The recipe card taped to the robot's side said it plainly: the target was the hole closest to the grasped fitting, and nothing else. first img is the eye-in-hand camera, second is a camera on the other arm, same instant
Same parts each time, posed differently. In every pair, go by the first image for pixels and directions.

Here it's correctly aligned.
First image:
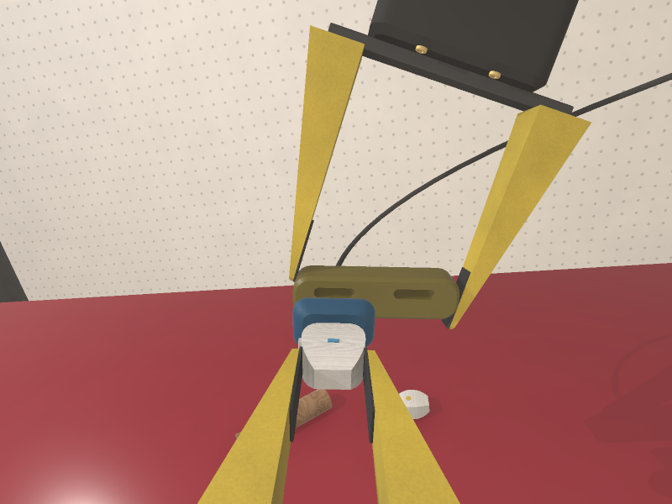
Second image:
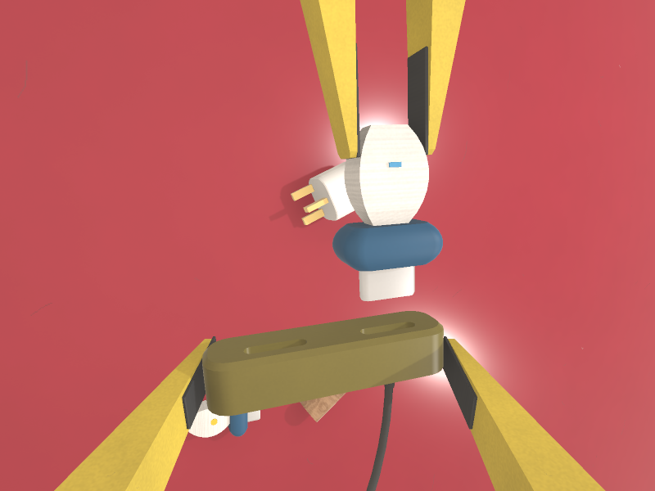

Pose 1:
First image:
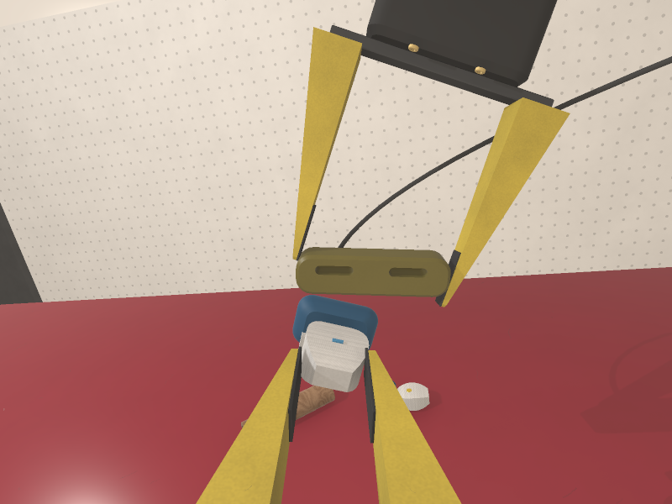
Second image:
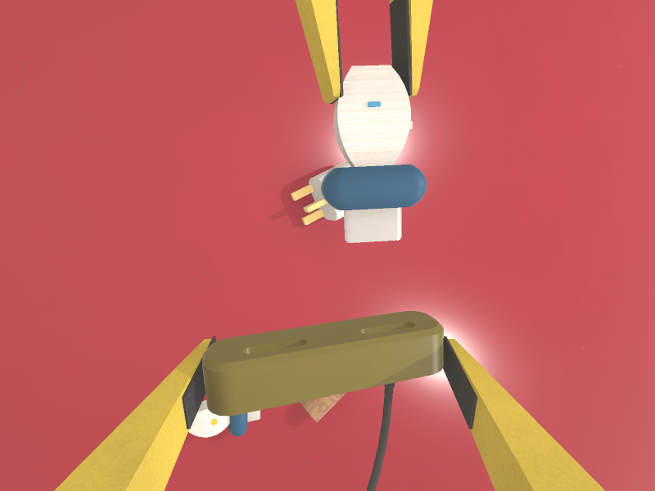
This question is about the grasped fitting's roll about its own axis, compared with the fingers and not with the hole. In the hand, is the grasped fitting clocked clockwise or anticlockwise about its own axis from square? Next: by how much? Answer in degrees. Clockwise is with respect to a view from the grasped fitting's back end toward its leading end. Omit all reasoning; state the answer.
12° clockwise

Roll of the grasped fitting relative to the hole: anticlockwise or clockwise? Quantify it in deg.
12° clockwise

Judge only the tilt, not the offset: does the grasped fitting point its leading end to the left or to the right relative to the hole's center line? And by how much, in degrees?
0°

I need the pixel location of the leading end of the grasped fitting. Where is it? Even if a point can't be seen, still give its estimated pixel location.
(336,306)

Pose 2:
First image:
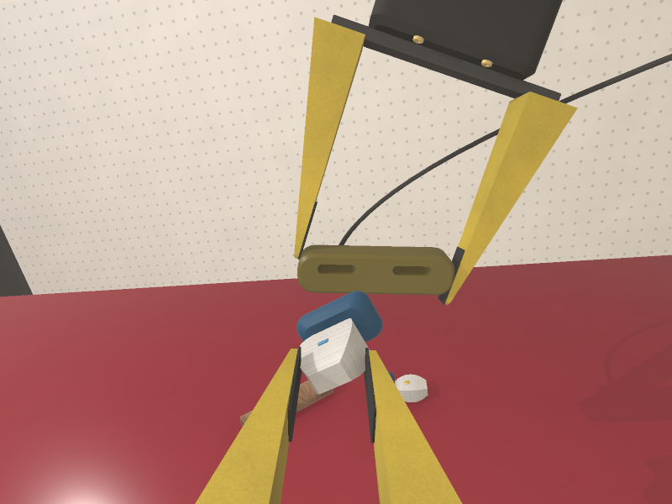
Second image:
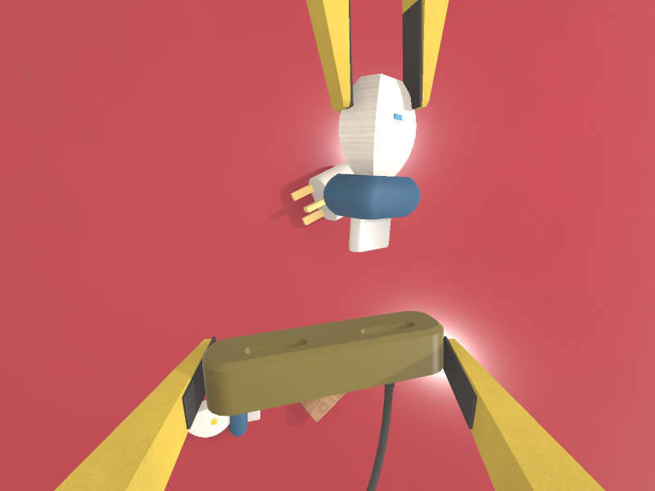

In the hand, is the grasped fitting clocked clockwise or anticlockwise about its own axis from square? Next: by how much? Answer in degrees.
30° anticlockwise

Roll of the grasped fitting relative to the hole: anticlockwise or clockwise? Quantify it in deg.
31° anticlockwise

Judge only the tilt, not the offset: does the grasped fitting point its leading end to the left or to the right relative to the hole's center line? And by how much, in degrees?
5° right

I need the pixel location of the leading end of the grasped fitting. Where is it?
(342,307)

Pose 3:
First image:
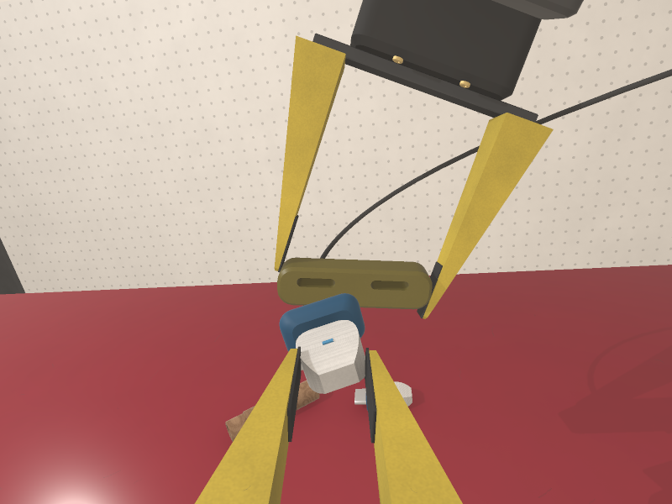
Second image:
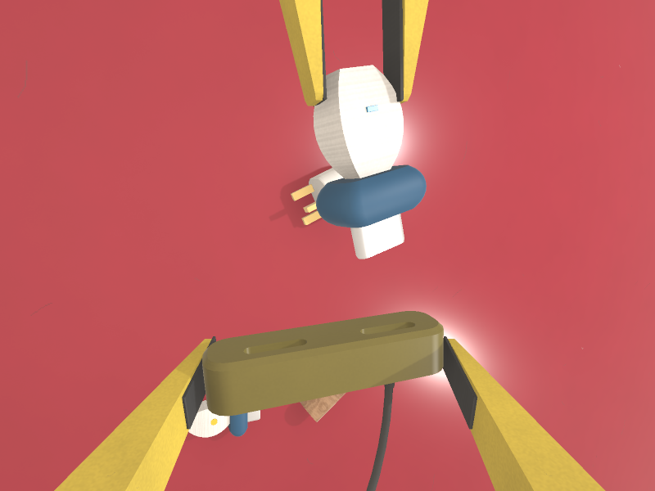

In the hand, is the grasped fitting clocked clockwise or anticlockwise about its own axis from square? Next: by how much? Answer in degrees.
16° anticlockwise

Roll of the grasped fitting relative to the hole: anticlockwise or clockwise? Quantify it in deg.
17° anticlockwise

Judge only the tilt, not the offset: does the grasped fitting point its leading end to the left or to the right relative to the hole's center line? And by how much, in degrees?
10° left

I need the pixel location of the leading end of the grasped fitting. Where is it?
(317,307)
